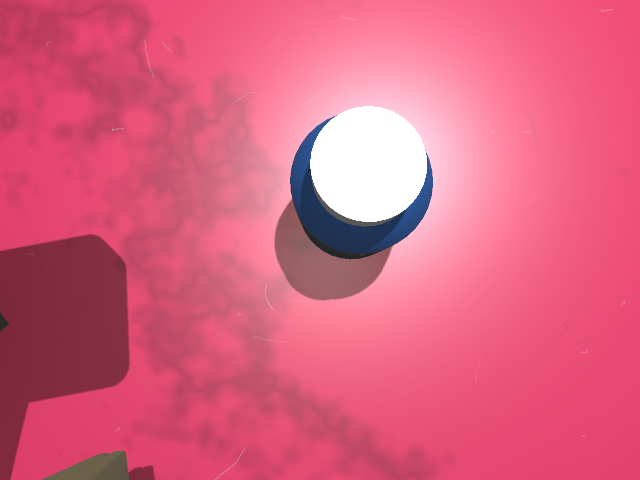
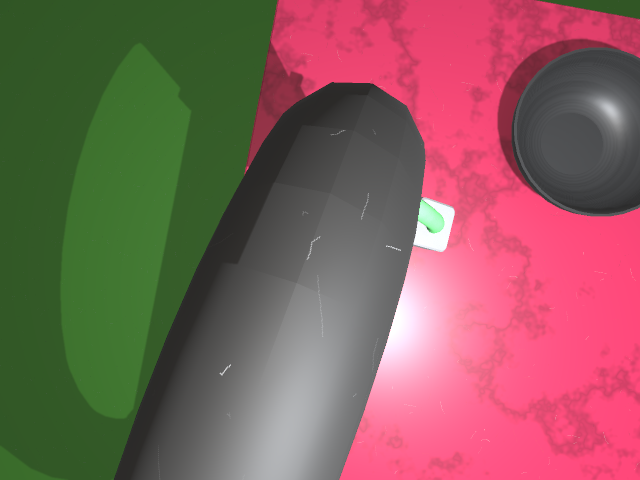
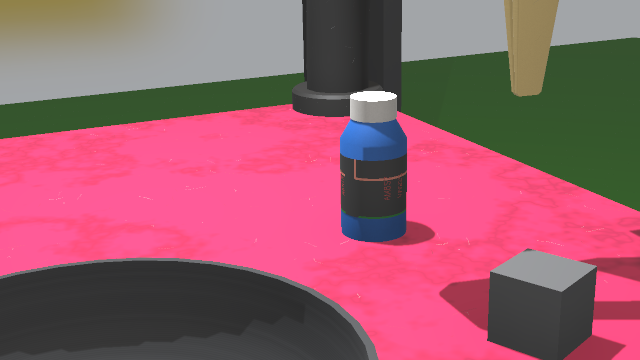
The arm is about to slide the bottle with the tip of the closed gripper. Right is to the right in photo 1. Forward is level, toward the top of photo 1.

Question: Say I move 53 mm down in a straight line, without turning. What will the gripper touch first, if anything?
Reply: Nothing
